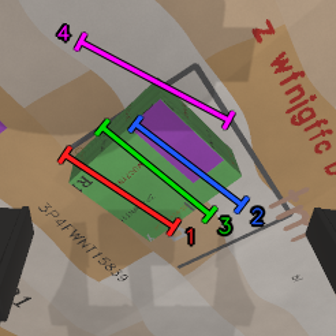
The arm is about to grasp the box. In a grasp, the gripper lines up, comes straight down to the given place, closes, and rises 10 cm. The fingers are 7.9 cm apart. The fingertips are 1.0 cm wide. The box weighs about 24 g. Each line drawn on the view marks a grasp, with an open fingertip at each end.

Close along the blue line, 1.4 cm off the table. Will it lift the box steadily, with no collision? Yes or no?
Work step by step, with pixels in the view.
Open fingertips: [135, 123] and [241, 204]
Way in: a finger hits the box at [126, 139].
Answer: No
